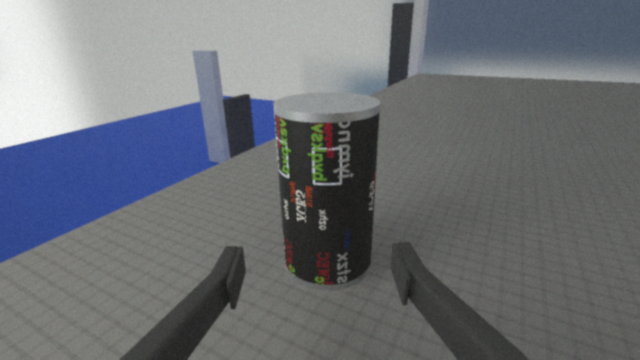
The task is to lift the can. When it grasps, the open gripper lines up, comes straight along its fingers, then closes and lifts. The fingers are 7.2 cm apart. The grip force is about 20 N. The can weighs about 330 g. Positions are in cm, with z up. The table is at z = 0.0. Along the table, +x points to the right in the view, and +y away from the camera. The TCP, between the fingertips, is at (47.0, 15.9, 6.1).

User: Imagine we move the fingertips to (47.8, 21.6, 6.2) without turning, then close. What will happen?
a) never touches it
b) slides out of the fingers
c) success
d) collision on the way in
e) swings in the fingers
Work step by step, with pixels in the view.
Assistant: Open fingertips: (274, 201) and (386, 199)
Their height above the table: 6.2 cm
Way in: clear.
The fingers overlap it by 1.4 cm from their tips.
They meet a corner or a slope.
That's too steep for friction to hold.
Answer: b
